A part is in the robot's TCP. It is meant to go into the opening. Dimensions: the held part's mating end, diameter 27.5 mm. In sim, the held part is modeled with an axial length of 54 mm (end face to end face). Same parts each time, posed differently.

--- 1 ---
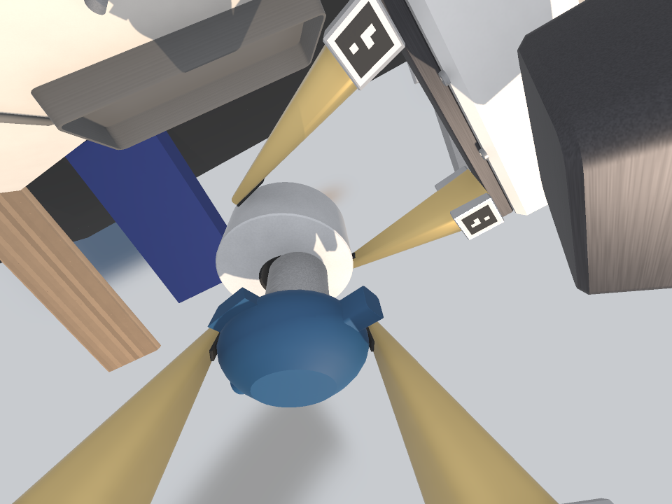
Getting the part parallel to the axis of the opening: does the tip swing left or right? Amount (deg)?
0°
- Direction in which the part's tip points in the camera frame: [-0.09, -0.63, 0.77]

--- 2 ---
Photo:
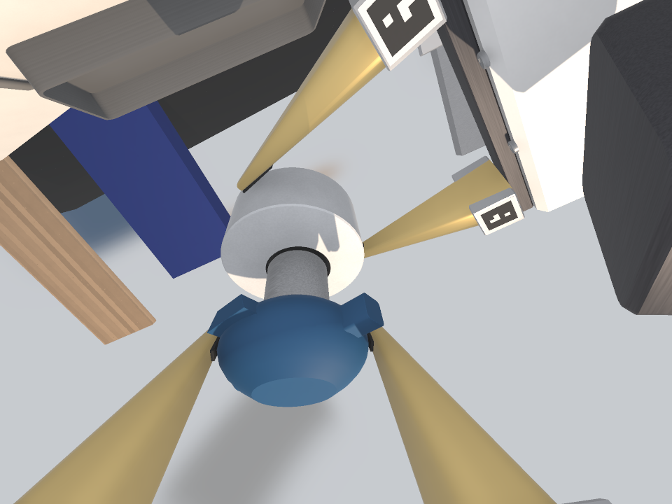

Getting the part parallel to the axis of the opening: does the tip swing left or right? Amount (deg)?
0°
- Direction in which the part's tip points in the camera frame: [-0.09, -0.70, 0.71]

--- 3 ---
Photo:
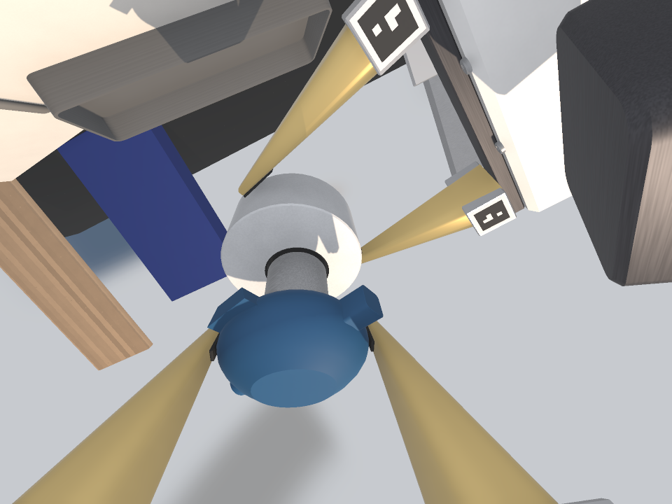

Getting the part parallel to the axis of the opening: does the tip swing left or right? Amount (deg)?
0°
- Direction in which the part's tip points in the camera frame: [-0.10, -0.63, 0.77]

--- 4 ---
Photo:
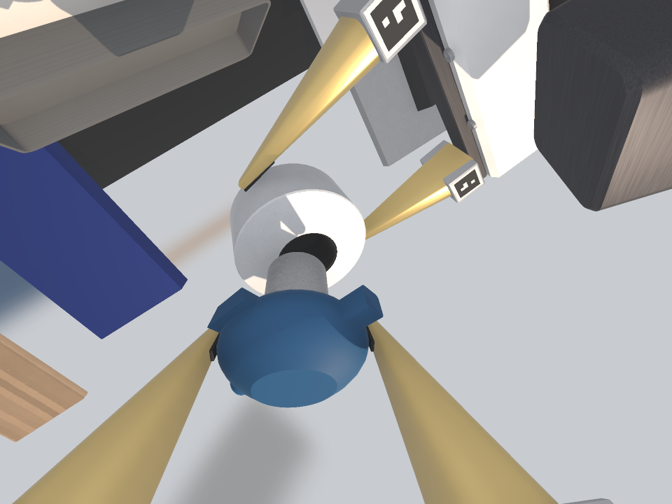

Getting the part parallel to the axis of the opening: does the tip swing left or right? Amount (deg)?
14° left
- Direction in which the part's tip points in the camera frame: [-0.10, -0.63, 0.77]

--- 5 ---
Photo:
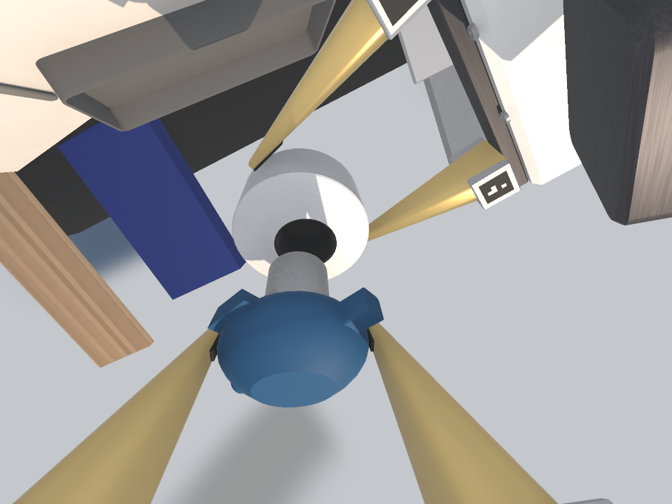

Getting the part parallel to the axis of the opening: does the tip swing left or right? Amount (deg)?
1° left
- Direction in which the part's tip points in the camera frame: [-0.09, -0.65, 0.76]
